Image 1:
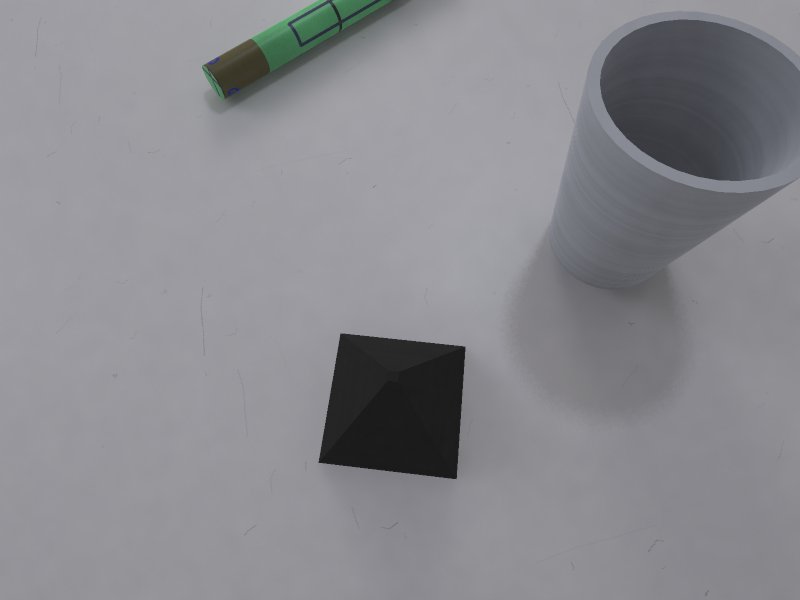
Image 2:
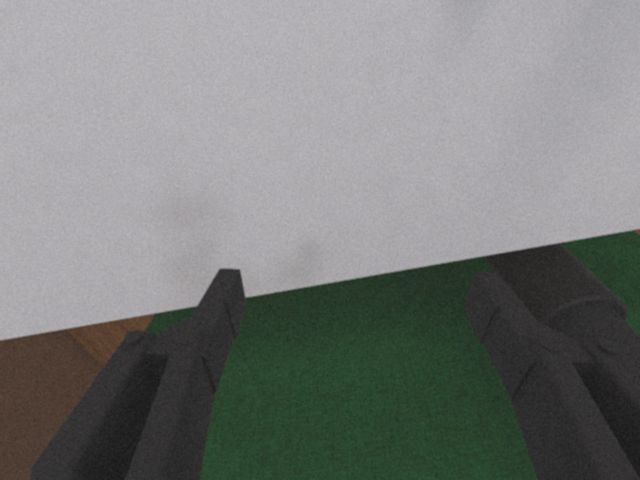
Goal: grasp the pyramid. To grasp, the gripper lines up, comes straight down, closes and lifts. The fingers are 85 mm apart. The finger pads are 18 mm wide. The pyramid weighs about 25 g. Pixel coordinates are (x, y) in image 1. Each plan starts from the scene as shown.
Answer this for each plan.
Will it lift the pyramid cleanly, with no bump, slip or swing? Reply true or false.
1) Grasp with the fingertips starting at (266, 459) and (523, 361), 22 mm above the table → false
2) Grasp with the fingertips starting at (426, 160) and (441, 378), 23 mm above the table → false
